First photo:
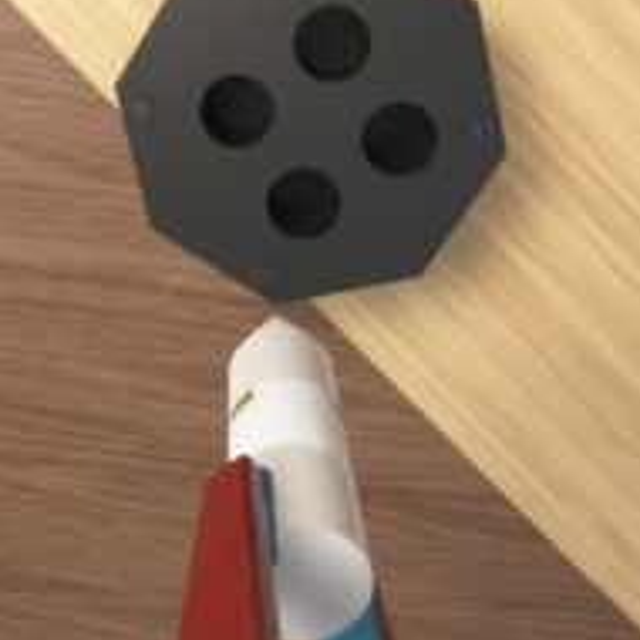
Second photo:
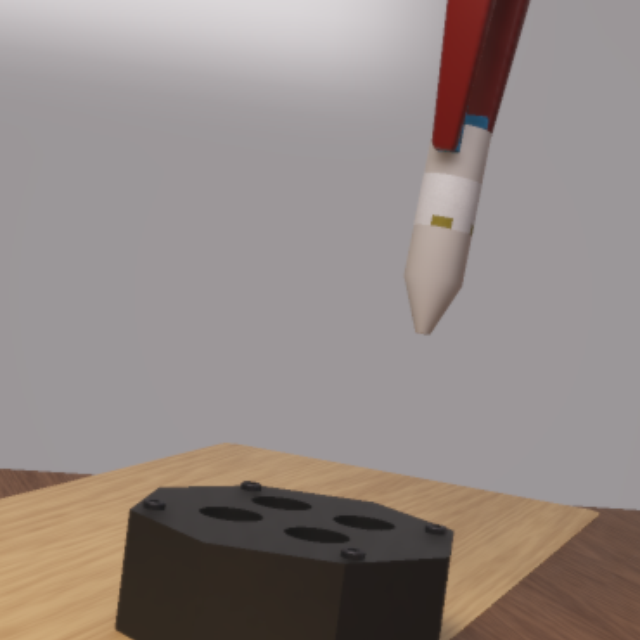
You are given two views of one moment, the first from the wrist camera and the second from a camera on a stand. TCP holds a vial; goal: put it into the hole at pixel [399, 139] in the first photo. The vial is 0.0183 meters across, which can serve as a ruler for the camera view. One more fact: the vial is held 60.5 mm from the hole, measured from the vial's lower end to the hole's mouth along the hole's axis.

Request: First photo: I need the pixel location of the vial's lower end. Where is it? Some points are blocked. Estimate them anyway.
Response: (277, 327)
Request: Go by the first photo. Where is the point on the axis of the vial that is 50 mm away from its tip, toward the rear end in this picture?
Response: (292, 504)
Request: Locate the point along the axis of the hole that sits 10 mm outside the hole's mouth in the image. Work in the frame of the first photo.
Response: (403, 147)
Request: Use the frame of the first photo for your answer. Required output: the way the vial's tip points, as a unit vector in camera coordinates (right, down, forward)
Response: [0.00, -0.29, 0.96]
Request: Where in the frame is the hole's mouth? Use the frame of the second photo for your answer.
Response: (281, 503)
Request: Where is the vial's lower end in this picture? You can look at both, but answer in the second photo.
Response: (422, 333)
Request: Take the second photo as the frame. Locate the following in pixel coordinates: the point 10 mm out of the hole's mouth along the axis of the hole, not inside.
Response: (285, 472)
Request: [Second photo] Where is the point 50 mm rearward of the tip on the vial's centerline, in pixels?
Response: (453, 175)
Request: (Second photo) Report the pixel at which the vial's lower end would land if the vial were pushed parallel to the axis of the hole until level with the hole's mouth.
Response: (396, 527)
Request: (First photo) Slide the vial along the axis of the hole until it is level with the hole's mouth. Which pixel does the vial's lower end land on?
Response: (285, 236)
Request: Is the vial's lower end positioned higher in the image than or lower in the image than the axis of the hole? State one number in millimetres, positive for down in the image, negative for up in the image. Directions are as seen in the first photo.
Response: +26.6
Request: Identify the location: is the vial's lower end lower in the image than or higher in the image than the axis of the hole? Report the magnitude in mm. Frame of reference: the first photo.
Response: Lower, 26.6 mm
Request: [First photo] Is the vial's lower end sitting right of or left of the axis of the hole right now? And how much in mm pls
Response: Left, 28.8 mm
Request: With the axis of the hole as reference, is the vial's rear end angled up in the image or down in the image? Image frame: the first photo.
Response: Down
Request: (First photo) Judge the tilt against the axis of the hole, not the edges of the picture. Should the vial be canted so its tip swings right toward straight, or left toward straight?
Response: Right
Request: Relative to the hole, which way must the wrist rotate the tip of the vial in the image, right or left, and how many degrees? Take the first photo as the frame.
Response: Right, 5 degrees
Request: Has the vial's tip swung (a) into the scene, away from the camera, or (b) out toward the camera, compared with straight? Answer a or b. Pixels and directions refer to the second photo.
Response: b
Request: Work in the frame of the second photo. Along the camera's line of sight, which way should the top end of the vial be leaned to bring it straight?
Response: Toward the camera
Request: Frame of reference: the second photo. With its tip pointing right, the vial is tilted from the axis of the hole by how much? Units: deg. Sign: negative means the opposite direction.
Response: -4
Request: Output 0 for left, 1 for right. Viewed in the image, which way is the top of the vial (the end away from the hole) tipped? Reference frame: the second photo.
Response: 1
